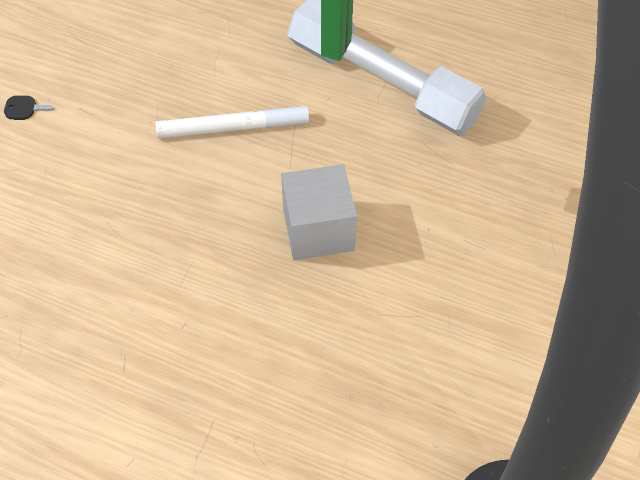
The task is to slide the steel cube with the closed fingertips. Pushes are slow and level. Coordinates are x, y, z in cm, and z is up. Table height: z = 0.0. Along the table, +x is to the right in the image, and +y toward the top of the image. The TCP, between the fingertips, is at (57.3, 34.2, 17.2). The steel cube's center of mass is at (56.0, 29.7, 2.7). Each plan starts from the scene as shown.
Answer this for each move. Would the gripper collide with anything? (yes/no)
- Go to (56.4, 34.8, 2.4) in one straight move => no
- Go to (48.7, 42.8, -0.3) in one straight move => yes
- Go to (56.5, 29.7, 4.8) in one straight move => yes
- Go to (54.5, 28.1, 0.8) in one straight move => yes
